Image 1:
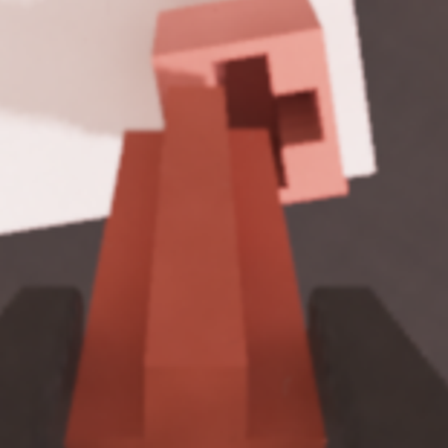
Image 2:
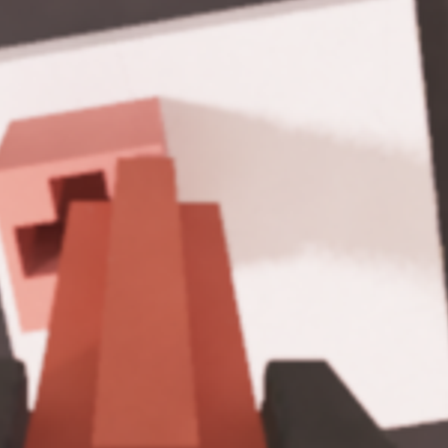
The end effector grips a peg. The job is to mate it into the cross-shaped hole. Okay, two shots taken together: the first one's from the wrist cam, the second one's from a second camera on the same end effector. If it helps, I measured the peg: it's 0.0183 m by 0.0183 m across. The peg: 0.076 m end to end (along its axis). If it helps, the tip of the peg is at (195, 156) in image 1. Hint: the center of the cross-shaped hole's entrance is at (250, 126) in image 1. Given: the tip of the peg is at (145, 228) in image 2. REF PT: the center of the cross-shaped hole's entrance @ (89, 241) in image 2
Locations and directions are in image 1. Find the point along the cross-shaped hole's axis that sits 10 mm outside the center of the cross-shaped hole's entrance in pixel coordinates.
(254, 149)
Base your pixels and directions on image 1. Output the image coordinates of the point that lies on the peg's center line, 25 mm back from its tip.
(195, 226)
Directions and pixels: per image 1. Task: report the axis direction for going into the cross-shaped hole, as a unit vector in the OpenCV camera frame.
[0.00, -0.30, 0.95]
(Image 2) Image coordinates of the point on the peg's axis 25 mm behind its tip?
(145, 300)
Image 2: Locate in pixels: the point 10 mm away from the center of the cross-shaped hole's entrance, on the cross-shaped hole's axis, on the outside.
(85, 268)
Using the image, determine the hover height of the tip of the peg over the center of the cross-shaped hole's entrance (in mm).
3.4
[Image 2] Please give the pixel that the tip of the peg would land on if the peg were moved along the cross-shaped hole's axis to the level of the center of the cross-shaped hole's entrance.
(145, 219)
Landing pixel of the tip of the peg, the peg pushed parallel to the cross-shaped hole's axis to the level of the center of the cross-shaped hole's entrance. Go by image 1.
(195, 147)
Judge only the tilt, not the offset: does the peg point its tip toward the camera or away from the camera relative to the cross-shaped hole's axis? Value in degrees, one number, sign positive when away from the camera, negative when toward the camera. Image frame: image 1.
0
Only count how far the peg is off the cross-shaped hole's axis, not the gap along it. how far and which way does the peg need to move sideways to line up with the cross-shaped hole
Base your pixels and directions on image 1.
7.4 mm right
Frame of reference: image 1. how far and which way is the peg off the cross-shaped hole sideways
7.4 mm left
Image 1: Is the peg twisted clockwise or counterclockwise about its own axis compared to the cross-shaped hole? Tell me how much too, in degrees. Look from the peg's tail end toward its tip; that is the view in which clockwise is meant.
10° clockwise
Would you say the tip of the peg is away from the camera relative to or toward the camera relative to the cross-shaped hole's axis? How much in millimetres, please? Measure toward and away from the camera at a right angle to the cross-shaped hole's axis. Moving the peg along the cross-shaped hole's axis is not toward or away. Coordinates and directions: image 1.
2.4 mm away
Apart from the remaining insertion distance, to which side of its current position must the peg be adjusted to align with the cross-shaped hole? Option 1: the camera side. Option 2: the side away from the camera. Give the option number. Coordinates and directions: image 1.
1
